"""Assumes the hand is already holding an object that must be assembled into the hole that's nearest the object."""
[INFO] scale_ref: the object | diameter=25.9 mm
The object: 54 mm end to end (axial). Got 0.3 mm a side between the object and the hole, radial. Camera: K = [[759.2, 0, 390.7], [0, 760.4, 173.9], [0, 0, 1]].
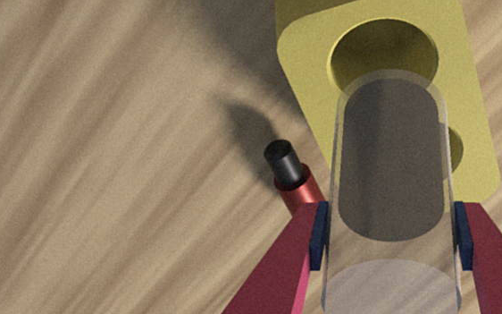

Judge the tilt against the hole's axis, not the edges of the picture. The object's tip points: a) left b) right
b
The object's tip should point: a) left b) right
a
